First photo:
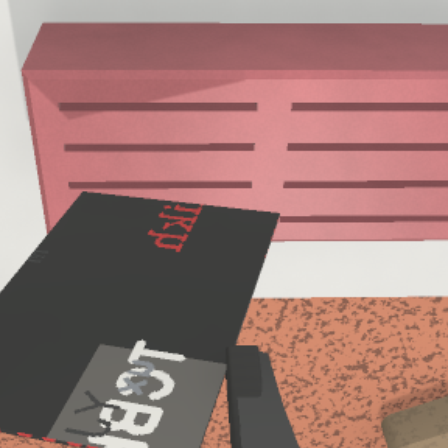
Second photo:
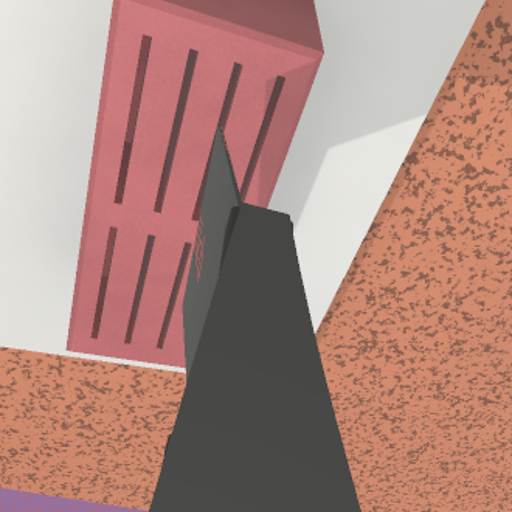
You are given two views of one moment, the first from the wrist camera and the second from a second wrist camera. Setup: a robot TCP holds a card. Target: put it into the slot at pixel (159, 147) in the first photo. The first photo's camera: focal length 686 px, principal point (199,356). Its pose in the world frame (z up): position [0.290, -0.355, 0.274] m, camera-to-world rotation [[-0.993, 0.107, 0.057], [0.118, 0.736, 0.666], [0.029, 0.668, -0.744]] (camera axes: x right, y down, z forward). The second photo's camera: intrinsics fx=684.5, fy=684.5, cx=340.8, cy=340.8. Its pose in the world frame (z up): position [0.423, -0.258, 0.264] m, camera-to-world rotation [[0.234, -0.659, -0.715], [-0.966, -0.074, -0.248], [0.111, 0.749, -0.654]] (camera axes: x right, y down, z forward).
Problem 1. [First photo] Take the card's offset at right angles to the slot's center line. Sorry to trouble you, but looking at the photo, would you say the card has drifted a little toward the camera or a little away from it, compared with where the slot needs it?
away
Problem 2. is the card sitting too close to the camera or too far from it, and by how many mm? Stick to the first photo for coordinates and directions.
too far from the camera, 2.3 mm
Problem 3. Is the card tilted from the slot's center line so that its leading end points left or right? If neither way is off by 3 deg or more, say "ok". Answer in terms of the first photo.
Right
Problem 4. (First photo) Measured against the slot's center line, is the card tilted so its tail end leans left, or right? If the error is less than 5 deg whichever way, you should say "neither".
Left
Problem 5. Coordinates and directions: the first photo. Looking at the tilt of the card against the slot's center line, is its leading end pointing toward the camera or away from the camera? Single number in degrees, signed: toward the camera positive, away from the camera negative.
0
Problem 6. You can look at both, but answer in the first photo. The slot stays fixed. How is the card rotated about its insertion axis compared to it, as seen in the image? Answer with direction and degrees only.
counterclockwise 2 degrees
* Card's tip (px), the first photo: (178,202)
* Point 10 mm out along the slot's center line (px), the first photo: (159,163)
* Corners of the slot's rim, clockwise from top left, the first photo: (63,143), (254,143), (254,151), (64,151)
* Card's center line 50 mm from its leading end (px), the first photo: (113,315)
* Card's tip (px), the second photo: (200,221)
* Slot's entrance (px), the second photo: (214,149)
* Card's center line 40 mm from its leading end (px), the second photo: (209,291)
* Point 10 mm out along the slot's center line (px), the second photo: (214,169)
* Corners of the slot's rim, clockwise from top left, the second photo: (234,62), (243,64), (198,221), (191,219)
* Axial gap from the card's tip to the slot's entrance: 28.0 mm
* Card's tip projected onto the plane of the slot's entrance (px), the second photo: (202,162)
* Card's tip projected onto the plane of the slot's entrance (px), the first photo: (178,155)
